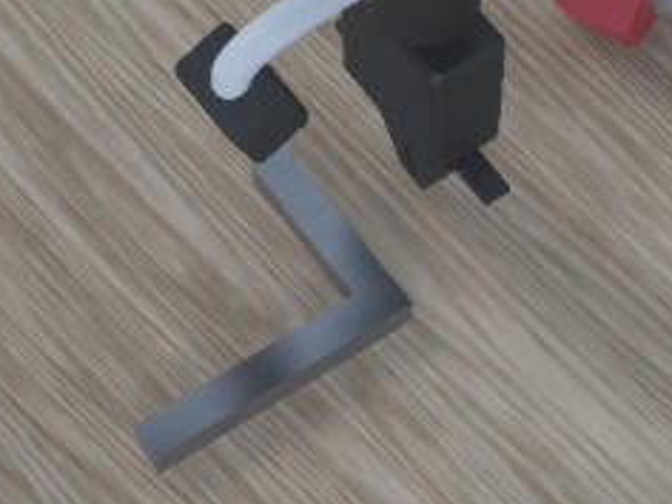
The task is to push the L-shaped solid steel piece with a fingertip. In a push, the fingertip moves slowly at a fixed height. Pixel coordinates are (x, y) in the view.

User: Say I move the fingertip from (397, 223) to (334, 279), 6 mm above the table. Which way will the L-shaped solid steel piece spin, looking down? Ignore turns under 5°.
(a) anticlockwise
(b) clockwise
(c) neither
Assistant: c
